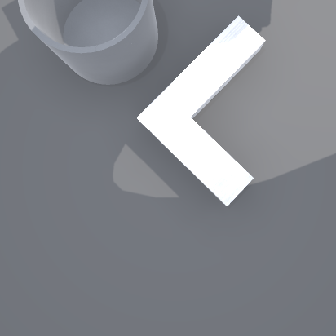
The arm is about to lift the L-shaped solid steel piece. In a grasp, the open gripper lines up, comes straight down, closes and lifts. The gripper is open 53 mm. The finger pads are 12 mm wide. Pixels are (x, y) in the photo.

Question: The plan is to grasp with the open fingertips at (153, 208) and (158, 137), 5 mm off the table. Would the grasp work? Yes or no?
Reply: No
